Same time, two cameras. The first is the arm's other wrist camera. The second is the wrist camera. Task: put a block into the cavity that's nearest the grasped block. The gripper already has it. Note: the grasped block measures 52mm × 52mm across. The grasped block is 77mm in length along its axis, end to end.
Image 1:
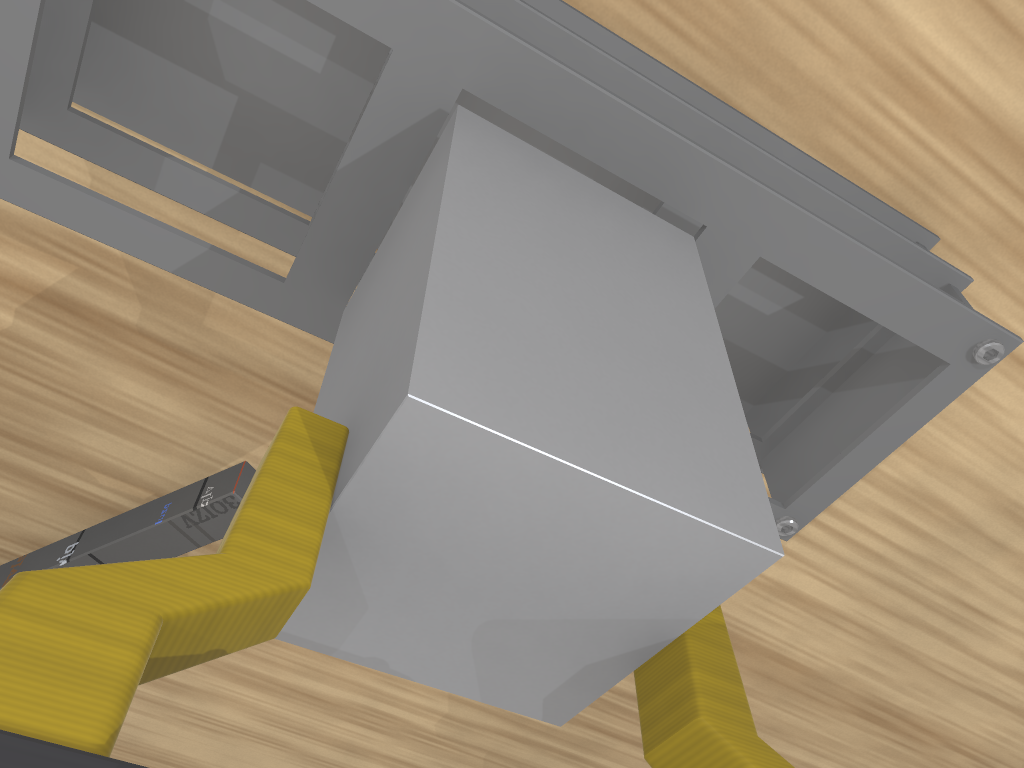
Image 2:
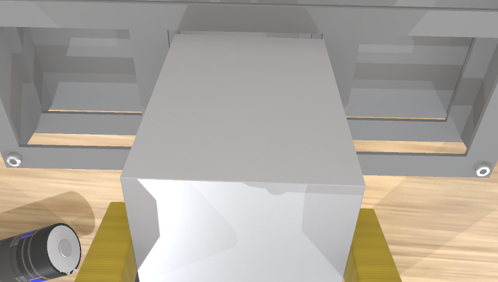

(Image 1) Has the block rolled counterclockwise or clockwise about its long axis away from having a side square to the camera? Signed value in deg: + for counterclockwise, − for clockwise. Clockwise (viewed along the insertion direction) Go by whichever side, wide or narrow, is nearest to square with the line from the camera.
-28.5
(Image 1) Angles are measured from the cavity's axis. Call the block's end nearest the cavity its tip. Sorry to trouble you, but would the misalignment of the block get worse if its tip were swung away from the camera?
No
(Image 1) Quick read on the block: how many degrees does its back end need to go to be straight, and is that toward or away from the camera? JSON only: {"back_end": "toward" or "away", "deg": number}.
{"back_end": "toward", "deg": 2.2}
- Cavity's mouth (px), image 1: (518, 270)
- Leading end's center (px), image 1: (511, 274)
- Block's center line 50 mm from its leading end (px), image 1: (505, 450)
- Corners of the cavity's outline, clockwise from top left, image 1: (462, 88), (707, 226), (561, 408), (344, 310)
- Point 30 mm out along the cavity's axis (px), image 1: (517, 357)
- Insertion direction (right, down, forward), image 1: [0.01, -0.62, 0.79]
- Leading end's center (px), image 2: (247, 100)
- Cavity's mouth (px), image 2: (244, 97)
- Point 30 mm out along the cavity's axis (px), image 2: (242, 146)
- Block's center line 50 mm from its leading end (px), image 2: (243, 188)
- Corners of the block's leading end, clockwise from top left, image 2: (175, 33), (323, 38), (307, 156), (183, 151)
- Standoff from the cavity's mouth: 0.2 cm
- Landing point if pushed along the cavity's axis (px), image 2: (247, 96)
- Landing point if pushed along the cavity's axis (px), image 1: (512, 268)
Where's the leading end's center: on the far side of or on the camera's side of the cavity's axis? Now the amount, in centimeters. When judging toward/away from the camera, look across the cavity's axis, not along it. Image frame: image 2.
0.0 cm
